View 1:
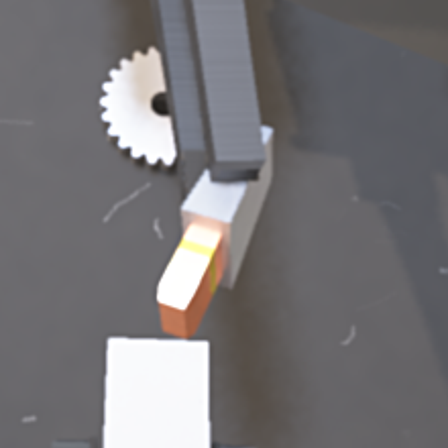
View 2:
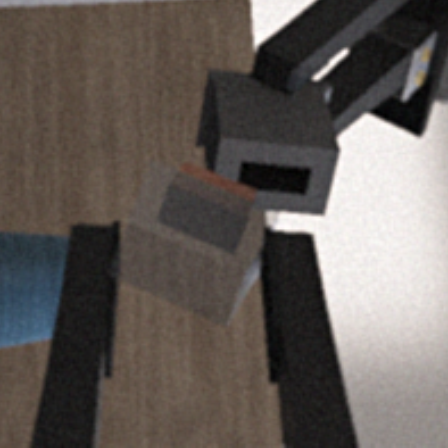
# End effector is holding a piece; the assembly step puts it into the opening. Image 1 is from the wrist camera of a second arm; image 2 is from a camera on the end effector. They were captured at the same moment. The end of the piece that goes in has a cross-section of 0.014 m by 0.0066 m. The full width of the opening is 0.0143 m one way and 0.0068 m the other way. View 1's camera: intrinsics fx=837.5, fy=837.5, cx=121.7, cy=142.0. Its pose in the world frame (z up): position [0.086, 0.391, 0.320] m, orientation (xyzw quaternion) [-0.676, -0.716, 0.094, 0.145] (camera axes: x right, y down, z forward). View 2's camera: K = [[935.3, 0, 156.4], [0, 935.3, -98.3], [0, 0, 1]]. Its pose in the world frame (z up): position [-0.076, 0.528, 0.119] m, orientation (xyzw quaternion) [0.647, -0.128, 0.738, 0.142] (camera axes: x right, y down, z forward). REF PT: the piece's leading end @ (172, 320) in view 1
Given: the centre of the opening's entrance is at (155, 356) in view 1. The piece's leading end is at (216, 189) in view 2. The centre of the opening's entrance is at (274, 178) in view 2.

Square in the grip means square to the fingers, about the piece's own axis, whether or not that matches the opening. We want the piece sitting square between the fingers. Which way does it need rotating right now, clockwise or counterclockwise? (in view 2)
It needs rotating counterclockwise, by 18°.

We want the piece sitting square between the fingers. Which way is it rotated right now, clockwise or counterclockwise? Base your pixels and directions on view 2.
Right now it's rotated clockwise, by 18°.

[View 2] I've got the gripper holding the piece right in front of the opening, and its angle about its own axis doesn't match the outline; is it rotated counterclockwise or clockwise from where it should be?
It's rotated 11° clockwise from where it should be.

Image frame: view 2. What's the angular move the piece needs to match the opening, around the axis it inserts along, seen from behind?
11 degrees counterclockwise

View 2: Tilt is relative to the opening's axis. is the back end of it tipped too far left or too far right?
left

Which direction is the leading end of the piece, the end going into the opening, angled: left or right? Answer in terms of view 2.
right

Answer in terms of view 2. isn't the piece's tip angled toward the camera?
no

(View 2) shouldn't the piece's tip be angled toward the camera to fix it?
yes

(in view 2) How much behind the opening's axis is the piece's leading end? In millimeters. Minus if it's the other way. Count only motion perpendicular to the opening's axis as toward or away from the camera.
-7

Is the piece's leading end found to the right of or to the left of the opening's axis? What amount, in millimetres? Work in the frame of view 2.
11 mm left

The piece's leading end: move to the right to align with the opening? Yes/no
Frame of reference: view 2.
Yes
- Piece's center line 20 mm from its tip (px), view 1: (210, 244)
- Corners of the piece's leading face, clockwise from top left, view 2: (193, 164), (249, 187), (240, 214), (183, 190)
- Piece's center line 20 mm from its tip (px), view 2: (203, 217)
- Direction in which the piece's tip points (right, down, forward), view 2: [0.17, 0.07, 0.98]
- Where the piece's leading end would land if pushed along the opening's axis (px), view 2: (213, 155)
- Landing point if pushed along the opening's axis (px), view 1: (172, 371)
